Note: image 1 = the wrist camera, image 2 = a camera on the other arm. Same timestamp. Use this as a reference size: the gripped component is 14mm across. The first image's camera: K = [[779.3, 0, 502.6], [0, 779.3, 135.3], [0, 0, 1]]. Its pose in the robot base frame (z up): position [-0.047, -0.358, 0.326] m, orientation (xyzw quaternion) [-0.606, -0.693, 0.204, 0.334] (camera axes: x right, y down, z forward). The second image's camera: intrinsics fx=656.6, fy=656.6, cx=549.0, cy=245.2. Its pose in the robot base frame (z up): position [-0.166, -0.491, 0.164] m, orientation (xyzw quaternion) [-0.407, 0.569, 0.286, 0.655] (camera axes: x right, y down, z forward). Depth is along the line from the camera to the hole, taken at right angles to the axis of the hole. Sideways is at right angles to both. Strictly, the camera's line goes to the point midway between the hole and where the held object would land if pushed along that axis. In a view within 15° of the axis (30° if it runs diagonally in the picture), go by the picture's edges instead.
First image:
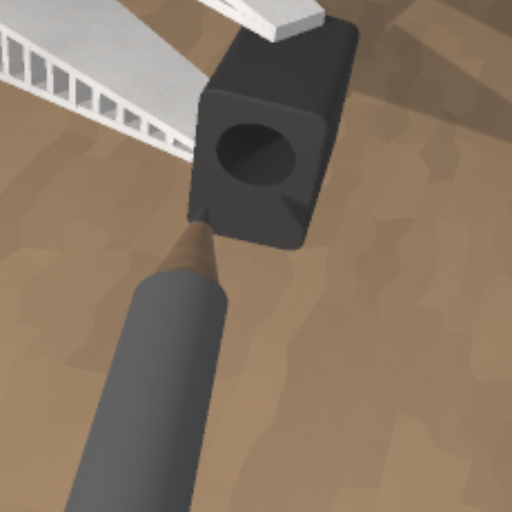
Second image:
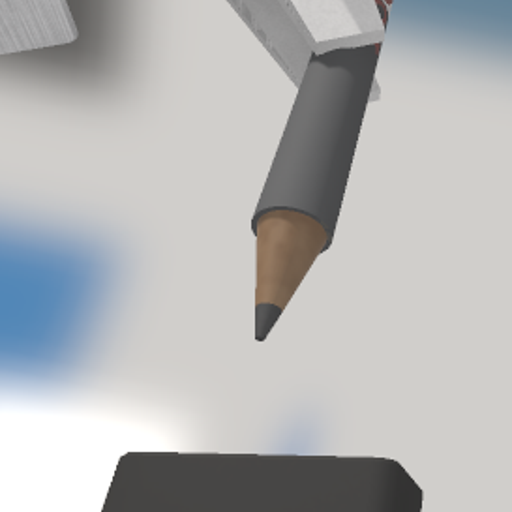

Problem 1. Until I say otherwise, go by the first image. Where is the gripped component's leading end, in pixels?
(204, 209)
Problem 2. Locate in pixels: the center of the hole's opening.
(256, 155)
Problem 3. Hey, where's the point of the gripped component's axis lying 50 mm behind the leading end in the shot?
(140, 466)
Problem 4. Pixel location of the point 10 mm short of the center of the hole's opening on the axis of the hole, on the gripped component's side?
(242, 187)
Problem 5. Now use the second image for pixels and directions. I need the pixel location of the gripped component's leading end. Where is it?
(259, 339)
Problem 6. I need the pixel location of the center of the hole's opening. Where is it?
(246, 471)
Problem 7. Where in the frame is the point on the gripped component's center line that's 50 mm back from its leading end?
(324, 128)
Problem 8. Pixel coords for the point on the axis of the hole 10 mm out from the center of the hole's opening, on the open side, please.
(262, 405)
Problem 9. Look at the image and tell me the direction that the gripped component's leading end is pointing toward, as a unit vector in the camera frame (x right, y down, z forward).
[0.01, 0.78, -0.63]
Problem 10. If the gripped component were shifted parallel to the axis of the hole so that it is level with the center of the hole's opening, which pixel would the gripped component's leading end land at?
(226, 465)
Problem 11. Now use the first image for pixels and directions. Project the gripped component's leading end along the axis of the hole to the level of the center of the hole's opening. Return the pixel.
(235, 145)
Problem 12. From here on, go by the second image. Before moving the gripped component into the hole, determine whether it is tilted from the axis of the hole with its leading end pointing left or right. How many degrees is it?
left, 2°
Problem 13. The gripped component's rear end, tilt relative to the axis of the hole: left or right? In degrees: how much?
right, 2°
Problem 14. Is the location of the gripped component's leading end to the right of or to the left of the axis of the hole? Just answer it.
left
